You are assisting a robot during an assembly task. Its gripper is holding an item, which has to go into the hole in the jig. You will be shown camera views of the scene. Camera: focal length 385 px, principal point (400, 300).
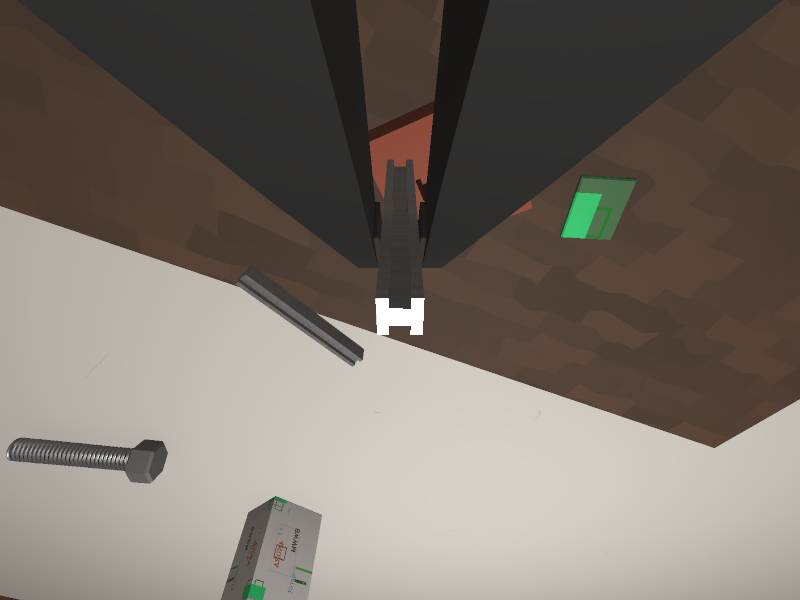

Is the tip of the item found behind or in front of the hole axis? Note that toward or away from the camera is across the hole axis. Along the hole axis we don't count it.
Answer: in front

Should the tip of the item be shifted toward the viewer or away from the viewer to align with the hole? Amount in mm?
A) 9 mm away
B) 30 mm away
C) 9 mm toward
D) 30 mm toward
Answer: A

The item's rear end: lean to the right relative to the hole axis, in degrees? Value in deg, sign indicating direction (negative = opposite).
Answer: 1.1

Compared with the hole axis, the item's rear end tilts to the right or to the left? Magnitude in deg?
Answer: 1.1° right

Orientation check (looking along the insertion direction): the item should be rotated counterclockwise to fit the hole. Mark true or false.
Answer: True

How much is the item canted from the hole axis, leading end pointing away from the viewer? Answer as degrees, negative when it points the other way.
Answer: 0.3
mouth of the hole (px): (430, 186)
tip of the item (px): (400, 172)
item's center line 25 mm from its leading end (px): (400, 201)
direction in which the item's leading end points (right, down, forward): [0.00, -0.61, 0.80]
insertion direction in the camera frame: [0.02, -0.61, 0.79]
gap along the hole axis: 9 mm
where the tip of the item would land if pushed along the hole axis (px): (400, 163)
